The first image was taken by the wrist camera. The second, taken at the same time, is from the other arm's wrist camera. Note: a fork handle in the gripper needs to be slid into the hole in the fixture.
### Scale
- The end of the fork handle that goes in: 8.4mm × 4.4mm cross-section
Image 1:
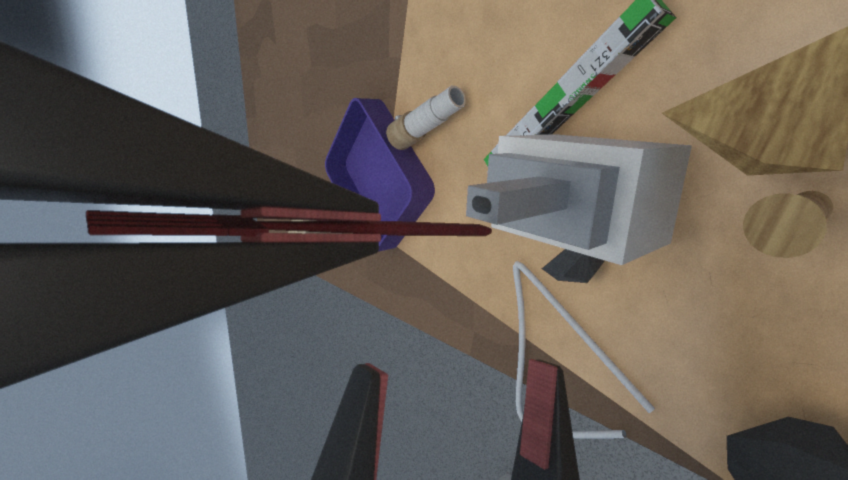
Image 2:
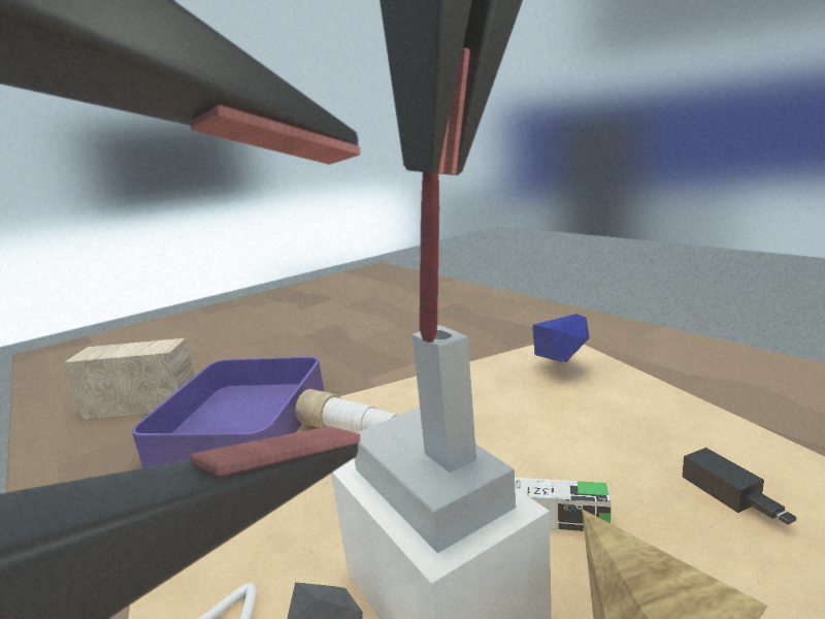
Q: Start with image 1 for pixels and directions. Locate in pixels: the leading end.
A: (487, 230)
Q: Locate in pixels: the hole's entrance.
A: (481, 204)
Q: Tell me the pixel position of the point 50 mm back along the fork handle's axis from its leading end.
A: (391, 228)
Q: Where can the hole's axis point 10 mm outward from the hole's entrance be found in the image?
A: (465, 207)
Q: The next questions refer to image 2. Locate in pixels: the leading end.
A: (428, 341)
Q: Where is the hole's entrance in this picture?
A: (439, 334)
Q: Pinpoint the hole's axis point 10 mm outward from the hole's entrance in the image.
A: (437, 310)
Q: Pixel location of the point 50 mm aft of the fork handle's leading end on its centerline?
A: (430, 203)
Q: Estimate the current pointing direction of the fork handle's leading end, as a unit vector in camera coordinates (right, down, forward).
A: [-0.01, 0.98, 0.18]
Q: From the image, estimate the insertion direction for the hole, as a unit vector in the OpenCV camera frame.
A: [0.10, 0.95, 0.31]
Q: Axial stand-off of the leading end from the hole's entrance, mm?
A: 2 mm
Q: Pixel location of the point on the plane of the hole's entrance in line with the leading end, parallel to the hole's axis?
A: (428, 346)
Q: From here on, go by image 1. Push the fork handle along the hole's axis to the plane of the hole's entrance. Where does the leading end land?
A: (490, 229)
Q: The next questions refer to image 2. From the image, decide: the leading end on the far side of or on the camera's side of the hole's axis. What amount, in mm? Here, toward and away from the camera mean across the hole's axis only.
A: camera's side, 11 mm
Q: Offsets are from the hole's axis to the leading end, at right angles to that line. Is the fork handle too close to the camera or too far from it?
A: Too close
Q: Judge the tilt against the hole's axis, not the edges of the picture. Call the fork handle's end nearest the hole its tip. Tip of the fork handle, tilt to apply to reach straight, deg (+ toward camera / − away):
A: -8°
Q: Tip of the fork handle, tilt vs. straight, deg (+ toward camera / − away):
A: 8°
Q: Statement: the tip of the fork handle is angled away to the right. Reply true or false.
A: false
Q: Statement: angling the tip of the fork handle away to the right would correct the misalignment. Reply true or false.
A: true
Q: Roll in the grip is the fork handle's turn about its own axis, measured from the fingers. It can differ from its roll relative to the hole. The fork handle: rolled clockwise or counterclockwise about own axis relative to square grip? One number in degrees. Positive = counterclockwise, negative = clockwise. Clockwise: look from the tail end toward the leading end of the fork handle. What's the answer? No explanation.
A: -14
